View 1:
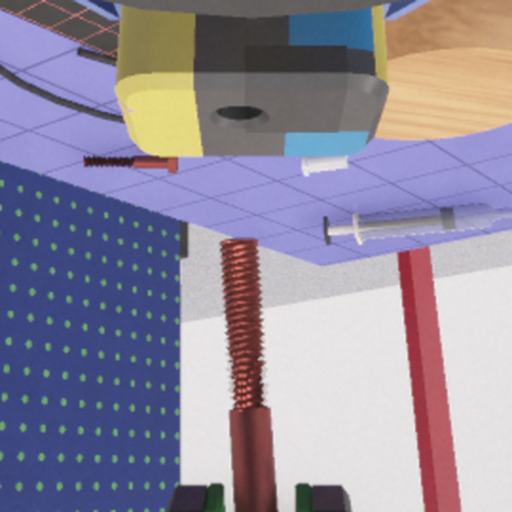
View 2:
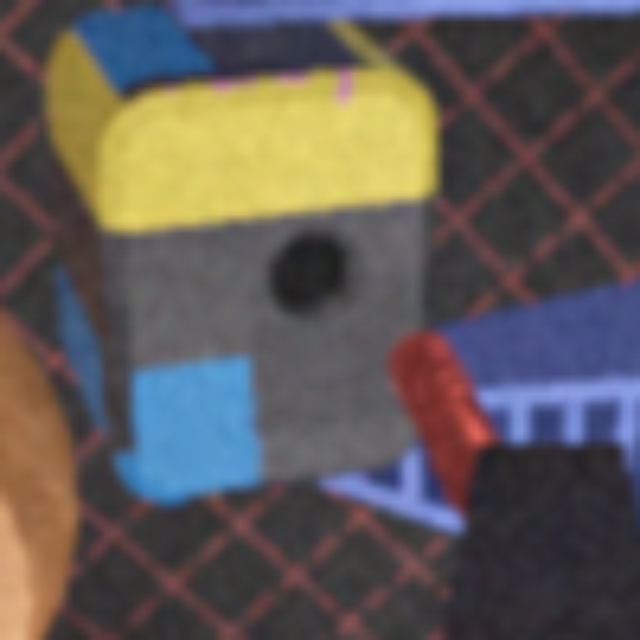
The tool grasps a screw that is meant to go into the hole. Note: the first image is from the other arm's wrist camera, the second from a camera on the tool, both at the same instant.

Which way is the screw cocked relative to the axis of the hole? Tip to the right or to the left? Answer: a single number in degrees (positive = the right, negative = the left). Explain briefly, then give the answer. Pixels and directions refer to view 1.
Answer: Tip at (238, 241)
20 mm back along its center line: (250, 417)
If it were straight, that would be at (237, 417)
The difference has a component of 12.7 px to the right
At about 8.88 px/mm, that's 12.7 / 8.88 = 1.4 mm
Its tail end leans asin(1.4 / 20) = 4° that way, so its tip points to the left
Answer: -4
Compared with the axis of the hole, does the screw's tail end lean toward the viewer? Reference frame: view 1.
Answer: No
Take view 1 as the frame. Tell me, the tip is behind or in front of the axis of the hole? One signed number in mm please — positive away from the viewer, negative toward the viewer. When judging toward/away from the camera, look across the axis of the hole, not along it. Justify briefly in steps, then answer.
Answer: View 1: tip at (238, 241), hole at (239, 117)
View 2: tip at (419, 359), hole at (315, 274)
Let g be the gap along the axis, d the offset away from view 1's camera, and s the offset to the right in view 1
s ≈ 0.0 mm
In view 1 it looks 15.0 mm out along the axis: 0.92 g + 0.38 d = 15.0
In view 2 it looks 2.3 mm across the axis (right is positive): -0.83 d - 0.56 s = 2.3
Solving: g = 17.4 mm, d = -2.8 mm
Answer: -2.8
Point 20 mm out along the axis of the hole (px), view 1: (238, 268)
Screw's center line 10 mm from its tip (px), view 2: (454, 428)
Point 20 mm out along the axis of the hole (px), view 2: (394, 378)
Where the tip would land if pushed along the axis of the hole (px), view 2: (349, 270)
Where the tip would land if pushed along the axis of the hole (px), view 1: (239, 109)
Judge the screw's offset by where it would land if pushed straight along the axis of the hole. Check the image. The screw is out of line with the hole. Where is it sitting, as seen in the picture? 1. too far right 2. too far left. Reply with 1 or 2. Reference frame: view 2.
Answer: 1
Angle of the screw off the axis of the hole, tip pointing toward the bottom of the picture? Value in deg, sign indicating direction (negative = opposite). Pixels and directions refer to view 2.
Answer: -4
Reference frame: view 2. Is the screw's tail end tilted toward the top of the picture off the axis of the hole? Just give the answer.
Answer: No
